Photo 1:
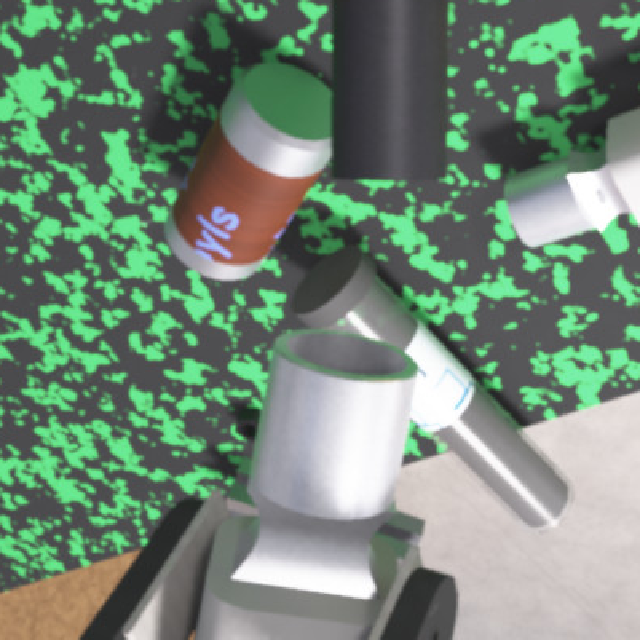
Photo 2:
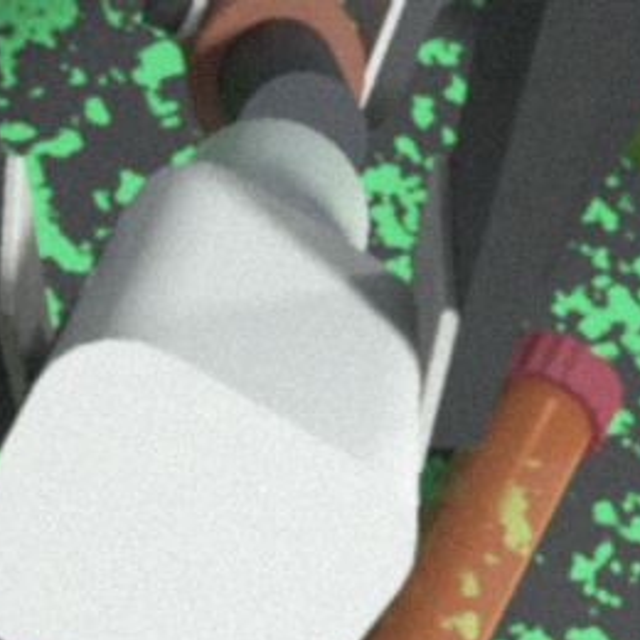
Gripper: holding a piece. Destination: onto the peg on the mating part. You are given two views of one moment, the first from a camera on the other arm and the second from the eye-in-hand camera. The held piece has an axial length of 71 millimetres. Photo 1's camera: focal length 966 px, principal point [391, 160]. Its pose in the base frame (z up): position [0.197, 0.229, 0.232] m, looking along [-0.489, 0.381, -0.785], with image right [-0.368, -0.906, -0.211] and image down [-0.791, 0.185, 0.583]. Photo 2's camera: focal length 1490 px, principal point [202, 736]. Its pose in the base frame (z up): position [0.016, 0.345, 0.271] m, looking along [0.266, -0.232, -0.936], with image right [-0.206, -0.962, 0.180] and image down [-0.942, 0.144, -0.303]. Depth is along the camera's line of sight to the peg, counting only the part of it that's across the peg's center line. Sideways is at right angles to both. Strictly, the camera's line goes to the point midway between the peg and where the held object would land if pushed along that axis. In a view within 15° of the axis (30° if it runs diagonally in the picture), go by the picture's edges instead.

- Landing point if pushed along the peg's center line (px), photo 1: [348, 175]
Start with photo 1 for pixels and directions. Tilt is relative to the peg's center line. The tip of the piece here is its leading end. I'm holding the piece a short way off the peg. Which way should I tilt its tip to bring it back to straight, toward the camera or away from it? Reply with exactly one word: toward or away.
away
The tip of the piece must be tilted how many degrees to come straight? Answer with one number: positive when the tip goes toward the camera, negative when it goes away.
-3.8°
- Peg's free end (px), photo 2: [300, 143]
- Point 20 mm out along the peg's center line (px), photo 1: [388, 318]
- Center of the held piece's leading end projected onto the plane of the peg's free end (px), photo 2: [245, 146]
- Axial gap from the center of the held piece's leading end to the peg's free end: 25.8 mm
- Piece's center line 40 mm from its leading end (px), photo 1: [298, 609]
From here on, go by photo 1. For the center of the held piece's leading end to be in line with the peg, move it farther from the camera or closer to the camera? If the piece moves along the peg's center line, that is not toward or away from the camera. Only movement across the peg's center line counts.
Closer
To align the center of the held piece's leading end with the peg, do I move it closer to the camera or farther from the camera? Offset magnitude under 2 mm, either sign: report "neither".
Closer
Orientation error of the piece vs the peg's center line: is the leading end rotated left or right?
Right
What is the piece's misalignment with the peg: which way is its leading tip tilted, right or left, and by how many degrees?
Right, 10.3 degrees
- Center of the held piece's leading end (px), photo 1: [347, 353]
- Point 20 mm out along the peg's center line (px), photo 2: [322, 200]
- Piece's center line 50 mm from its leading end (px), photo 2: [212, 428]
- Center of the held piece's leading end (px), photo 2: [267, 222]
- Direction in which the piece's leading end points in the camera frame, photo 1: [0.19, -0.98, -0.10]
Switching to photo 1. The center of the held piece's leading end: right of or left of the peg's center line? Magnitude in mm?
Left, 5.9 mm
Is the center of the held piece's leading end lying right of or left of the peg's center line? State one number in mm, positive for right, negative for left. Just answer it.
-5.9
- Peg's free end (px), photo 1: [389, 177]
